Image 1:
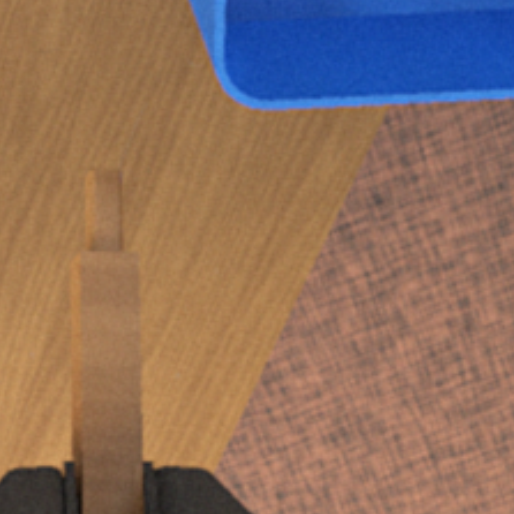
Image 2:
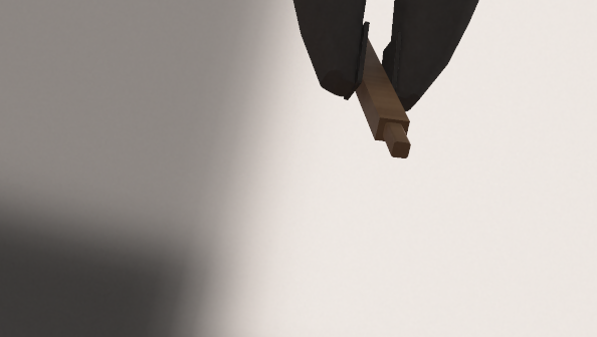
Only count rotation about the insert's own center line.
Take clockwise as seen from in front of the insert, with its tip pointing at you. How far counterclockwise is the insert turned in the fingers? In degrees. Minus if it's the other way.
9
